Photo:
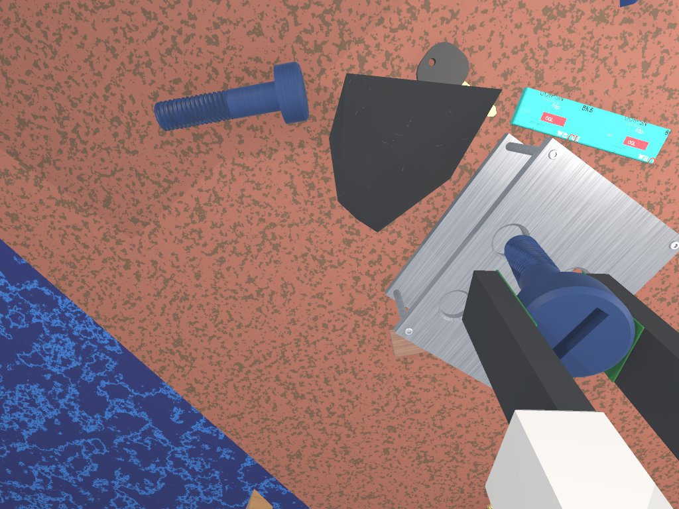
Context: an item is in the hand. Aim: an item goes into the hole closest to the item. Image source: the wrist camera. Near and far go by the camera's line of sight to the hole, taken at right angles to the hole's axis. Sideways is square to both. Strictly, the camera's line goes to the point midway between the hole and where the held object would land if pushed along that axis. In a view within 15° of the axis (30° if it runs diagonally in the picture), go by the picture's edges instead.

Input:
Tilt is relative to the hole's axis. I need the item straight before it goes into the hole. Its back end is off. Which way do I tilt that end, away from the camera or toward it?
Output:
Away from the camera.
